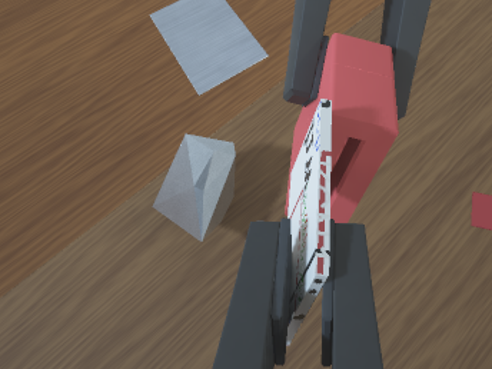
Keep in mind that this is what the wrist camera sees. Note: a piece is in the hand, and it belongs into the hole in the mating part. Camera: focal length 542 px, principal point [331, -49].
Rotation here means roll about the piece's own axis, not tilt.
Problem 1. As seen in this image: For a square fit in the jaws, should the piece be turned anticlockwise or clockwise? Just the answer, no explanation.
Anticlockwise
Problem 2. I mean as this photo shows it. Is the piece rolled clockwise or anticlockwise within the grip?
Clockwise
